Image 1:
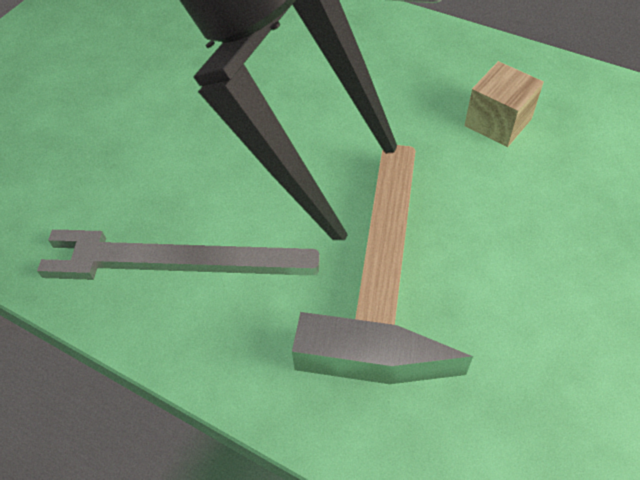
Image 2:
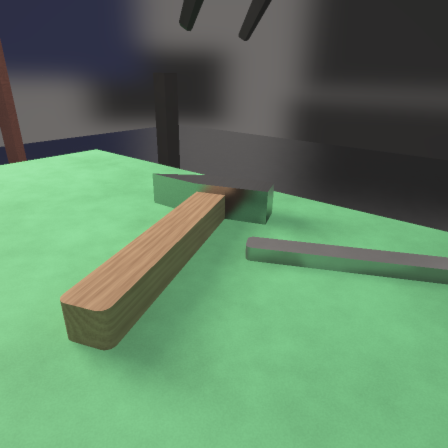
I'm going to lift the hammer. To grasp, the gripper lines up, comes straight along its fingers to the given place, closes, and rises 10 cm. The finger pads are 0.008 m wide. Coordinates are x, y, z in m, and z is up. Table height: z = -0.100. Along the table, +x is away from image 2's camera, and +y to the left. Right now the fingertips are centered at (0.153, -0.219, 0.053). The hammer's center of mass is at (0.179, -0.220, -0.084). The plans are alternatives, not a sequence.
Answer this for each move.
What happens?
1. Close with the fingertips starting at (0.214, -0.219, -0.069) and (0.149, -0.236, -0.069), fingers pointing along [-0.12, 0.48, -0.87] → It slips out of the fingers as they lift.
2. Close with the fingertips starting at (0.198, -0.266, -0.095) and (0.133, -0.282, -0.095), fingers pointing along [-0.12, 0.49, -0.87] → It slips out as the fingers close.
